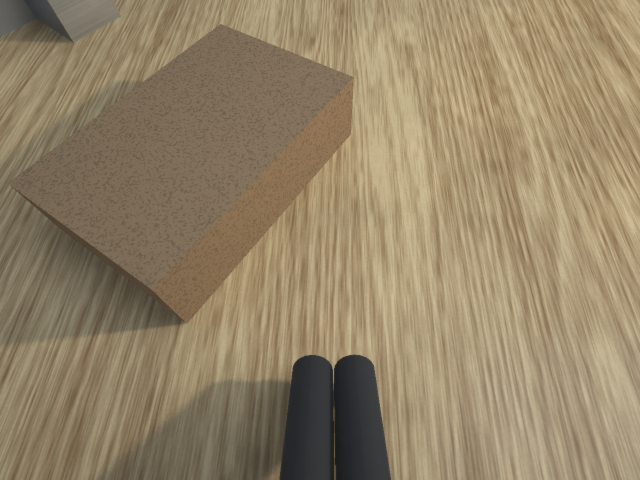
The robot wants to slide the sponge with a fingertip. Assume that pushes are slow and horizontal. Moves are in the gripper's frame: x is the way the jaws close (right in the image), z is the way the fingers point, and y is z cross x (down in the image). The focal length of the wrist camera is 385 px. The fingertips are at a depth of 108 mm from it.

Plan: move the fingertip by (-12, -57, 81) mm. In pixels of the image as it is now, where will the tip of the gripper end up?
(299, 121)

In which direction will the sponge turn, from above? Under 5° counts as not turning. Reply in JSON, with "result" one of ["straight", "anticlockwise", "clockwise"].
{"result": "anticlockwise"}
